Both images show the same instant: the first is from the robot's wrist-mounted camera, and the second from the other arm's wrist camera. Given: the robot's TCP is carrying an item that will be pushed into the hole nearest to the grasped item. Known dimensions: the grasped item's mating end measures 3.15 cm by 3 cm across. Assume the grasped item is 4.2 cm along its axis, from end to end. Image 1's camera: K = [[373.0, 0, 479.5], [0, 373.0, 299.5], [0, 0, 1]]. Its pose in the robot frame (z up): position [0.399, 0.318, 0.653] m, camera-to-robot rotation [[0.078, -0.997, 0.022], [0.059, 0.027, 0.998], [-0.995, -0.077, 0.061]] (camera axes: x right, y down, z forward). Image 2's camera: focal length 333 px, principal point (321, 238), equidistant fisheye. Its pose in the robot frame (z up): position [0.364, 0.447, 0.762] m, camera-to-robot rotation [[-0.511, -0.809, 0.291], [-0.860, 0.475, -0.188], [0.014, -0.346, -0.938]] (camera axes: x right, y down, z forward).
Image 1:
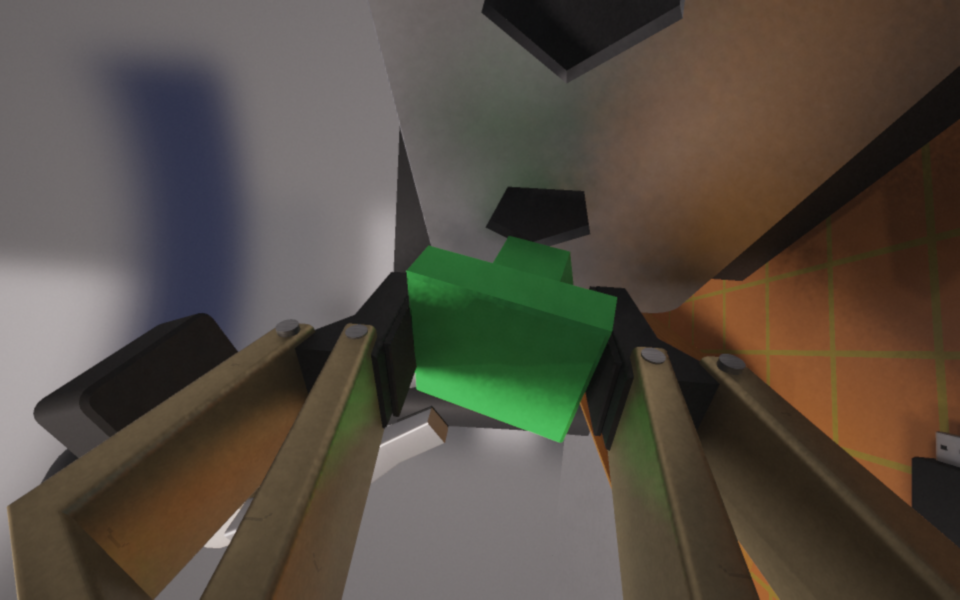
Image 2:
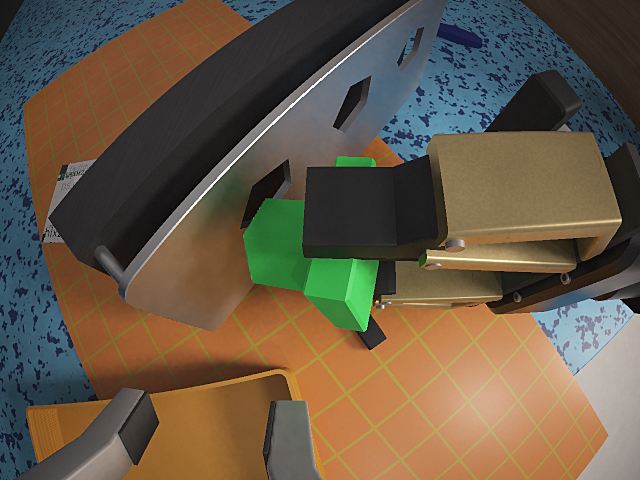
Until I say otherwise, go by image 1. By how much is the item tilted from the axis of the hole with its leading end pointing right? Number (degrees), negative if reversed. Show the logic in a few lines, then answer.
Leading end at (532, 275)
30 mm back along its center line: (506, 336)
If it were straight, that would be at (529, 362)
The difference has a component of 23.0 px left
At about 3.47 px/mm, that's 23.0 / 3.47 = 6.6 mm
Its tail end leans asin(6.6 / 30) = 13° that way, so its leading end points right
Final answer: 13
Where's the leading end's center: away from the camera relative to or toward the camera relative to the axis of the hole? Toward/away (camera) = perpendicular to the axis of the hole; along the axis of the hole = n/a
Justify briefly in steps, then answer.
Image 1: leading end at (532, 275), hole at (539, 220)
Image 2: leading end at (262, 241), hole at (268, 196)
Let g be the gap along the axis, d the offset away from image 1's camera, and s the offset to the right in image 1
s ≈ -1.4 mm
In image 1 it looks 17.9 mm out along the axis: 0.8 g + 0.6 d = 17.9
In image 2 it looks 15.3 mm across the axis (down is positive): 0.98 d + 0.22 s = 15.3
Solving: g = 10.4 mm, d = 15.9 mm
Final answer: Away
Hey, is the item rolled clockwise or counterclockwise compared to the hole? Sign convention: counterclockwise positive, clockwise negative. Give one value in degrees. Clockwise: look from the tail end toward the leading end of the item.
0
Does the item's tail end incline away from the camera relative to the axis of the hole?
No
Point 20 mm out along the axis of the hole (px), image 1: (537, 278)
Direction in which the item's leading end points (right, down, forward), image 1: [0.35, -0.61, 0.71]
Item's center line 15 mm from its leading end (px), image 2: (298, 245)
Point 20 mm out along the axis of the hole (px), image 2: (307, 223)
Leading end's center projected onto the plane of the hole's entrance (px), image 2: (242, 226)
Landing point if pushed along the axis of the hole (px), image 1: (534, 248)
